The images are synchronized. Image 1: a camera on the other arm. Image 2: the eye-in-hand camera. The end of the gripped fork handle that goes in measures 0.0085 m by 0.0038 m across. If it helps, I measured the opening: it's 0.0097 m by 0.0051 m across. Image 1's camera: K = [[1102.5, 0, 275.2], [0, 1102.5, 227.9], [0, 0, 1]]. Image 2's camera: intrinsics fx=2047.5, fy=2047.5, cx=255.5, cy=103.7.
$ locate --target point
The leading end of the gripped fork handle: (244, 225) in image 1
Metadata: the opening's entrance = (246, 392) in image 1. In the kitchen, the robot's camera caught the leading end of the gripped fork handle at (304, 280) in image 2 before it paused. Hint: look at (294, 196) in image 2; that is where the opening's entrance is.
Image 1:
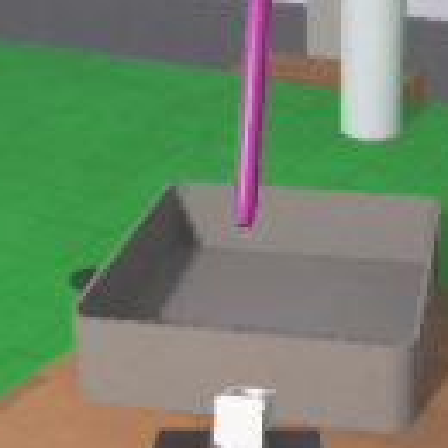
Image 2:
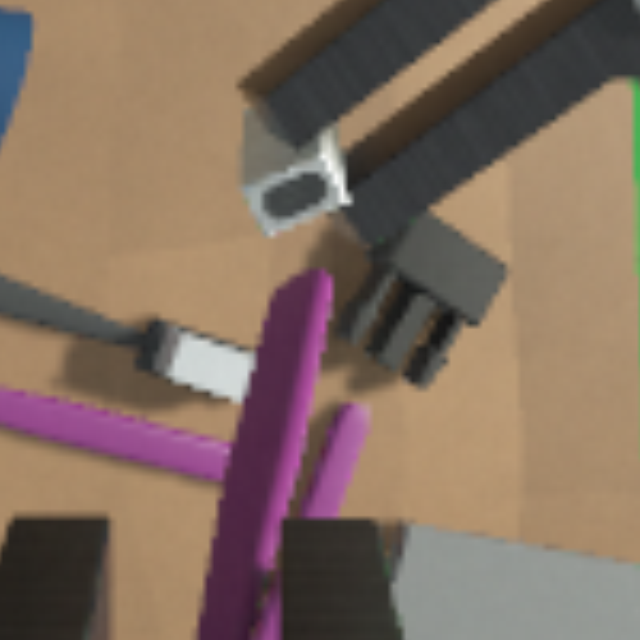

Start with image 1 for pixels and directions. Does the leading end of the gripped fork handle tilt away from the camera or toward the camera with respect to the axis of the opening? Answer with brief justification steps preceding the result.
If it were straight, the gripped fork handle would be seen about 91° from end-on
It's seen about 98° from end-on
Its back end leans 98 - 91 = 7° away from the camera, so its leading end points toward the camera
So: toward

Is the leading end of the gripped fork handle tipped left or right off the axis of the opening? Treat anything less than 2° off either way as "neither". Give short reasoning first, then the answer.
Leading end at (244, 225)
30 mm back along its center line: (255, 58)
If it were straight, that would be at (252, 53)
The difference has a component of 3.9 px right
At about 5.7 px/mm, that's 3.9 / 5.7 = 0.7 mm
Its back end leans asin(0.7 / 30) = 1° that way, so its leading end points left
So: neither

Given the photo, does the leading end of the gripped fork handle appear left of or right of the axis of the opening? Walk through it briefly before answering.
Leading end at (244, 225), opening at (246, 392)
Gap along the axis ≈ 28.8 mm
Pushed straight in, it lands at (236, 391)
Its miss has a component of 9.7 px left
Scale that way ≈ 5.78 px/mm
Offset = 9.7 / 5.78 = 1.7 mm
So: left
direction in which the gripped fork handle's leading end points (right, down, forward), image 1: [-0.06, 0.99, -0.13]
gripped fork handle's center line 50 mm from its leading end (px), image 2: (259, 476)
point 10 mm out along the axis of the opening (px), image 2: (296, 219)
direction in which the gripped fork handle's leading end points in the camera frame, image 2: [0.11, -0.32, 0.94]
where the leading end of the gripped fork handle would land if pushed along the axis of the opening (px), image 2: (299, 206)
